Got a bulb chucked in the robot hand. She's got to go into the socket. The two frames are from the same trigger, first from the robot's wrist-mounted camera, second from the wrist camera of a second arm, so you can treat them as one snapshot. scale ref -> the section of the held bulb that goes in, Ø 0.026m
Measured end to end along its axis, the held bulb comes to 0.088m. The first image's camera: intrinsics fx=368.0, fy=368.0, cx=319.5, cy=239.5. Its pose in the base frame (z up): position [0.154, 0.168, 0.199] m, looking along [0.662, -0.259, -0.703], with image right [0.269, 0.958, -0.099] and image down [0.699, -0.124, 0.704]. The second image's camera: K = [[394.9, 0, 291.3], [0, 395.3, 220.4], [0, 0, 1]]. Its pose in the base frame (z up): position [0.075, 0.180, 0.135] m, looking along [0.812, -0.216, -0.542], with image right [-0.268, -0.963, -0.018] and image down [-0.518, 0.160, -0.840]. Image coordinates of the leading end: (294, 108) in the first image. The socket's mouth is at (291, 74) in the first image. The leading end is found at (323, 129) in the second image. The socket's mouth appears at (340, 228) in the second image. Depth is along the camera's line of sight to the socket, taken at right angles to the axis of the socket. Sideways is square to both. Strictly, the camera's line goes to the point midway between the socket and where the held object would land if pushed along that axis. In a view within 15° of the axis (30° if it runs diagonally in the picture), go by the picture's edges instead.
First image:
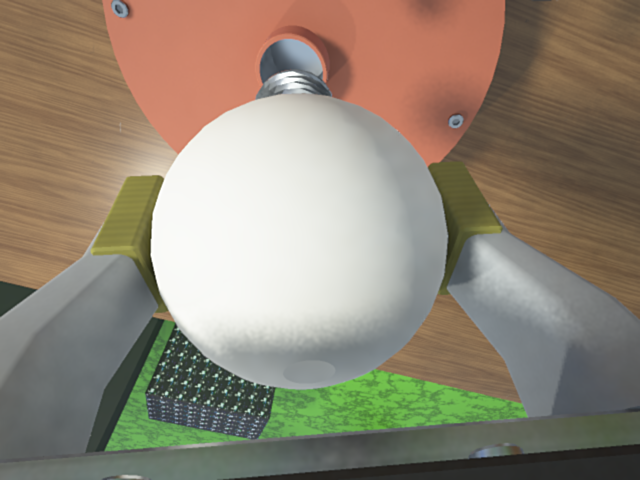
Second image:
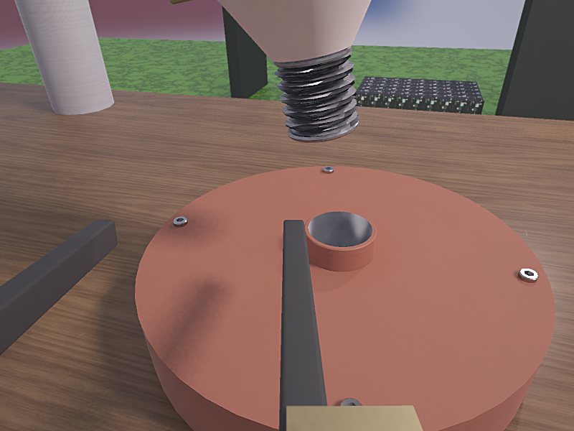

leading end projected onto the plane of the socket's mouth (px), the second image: (320, 237)
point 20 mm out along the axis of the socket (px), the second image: (342, 186)
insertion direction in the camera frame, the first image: [0.10, -0.70, 0.70]
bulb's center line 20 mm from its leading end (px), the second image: (314, 70)
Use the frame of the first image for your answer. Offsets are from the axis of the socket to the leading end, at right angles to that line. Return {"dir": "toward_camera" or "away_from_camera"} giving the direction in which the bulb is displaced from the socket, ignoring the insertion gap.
{"dir": "toward_camera"}
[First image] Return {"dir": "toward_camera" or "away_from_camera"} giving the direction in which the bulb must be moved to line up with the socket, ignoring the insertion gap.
{"dir": "away_from_camera"}
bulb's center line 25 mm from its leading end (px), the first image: (297, 151)
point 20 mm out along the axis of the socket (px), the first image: (283, 94)
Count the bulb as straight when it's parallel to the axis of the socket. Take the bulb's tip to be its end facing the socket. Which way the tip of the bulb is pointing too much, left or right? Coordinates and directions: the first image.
It points too much to the left.
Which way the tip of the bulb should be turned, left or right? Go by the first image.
It should be turned to the right.
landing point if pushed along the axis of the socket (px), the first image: (311, 57)
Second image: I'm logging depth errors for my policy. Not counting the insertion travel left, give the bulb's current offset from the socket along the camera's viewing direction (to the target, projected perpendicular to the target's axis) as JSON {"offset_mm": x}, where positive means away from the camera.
{"offset_mm": -8}
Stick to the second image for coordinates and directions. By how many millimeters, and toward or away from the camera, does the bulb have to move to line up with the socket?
8 mm away from the camera.
